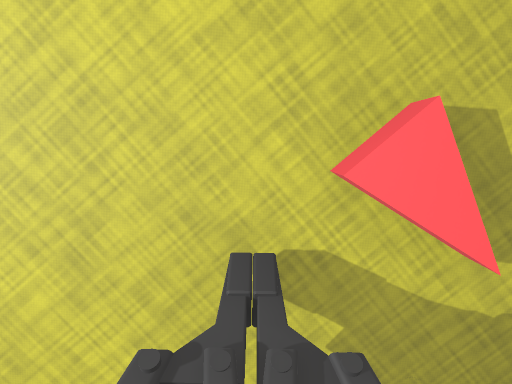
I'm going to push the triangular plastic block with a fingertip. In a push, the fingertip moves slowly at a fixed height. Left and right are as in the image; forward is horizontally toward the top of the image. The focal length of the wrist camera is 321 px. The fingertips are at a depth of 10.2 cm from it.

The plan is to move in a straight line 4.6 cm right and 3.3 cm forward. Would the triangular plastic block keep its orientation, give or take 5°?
No

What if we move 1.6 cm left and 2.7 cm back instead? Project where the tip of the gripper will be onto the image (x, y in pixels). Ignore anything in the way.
(203, 348)
